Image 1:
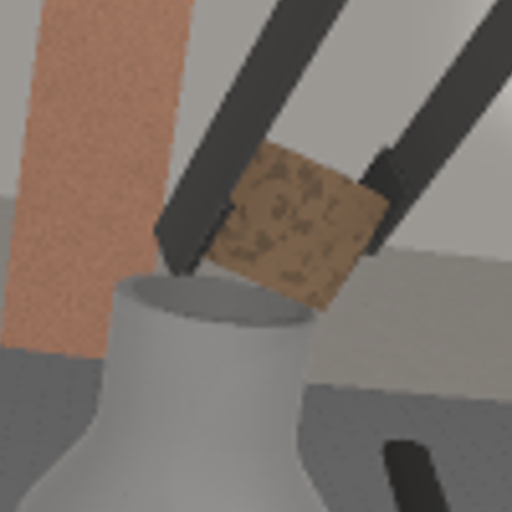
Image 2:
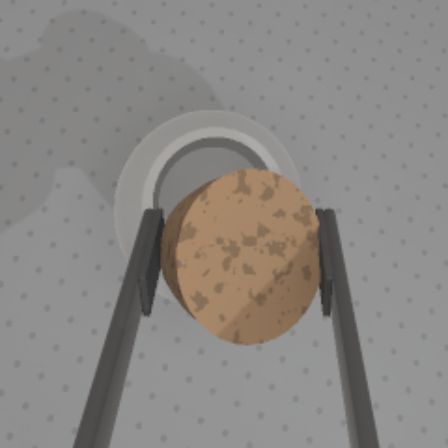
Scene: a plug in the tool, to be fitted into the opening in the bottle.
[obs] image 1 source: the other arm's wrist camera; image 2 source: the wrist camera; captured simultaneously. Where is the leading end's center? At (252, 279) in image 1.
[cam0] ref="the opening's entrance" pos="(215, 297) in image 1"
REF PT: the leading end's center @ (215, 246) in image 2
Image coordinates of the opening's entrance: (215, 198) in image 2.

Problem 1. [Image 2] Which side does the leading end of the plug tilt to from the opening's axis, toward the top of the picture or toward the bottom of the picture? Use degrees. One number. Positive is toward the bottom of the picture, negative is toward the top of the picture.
0

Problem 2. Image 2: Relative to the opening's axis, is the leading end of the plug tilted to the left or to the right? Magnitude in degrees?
left, 19 deg

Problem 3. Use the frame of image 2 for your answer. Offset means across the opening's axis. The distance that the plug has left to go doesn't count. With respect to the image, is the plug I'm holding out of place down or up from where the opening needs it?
down

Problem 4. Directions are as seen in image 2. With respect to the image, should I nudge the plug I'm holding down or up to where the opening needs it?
up
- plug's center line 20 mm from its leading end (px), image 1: (296, 184)
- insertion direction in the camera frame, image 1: [-0.15, 0.98, 0.10]
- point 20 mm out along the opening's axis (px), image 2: (217, 196)
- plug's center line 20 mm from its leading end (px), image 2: (247, 251)
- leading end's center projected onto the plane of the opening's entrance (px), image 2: (214, 244)
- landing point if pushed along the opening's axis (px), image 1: (247, 314)
